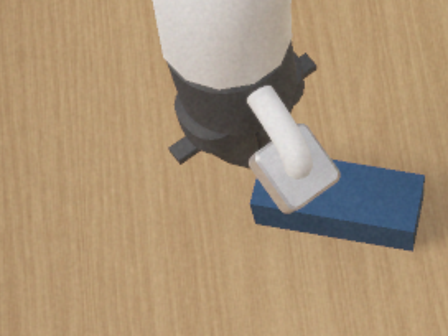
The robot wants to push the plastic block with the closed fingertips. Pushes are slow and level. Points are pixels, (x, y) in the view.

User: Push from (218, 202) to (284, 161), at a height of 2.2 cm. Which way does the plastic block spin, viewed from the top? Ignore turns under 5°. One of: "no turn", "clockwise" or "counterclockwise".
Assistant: clockwise
